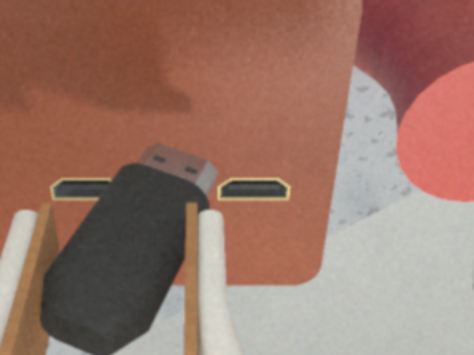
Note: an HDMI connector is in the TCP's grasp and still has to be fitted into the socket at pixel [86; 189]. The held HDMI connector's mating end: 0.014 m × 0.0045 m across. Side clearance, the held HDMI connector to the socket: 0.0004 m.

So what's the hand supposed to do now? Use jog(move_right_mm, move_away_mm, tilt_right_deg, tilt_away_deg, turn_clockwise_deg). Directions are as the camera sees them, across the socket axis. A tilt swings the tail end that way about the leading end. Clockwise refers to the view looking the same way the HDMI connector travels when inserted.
jog(-18.2, 21.7, 20, -4, -8)
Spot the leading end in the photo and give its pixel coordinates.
(182, 159)
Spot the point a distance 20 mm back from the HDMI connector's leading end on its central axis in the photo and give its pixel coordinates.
(137, 233)
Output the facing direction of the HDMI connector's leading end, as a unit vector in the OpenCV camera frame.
[0.34, -0.55, 0.76]
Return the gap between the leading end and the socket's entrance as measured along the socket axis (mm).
13.2 mm
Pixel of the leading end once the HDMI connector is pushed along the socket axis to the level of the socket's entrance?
(183, 119)
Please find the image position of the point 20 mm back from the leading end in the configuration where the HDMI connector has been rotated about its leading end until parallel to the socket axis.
(180, 237)
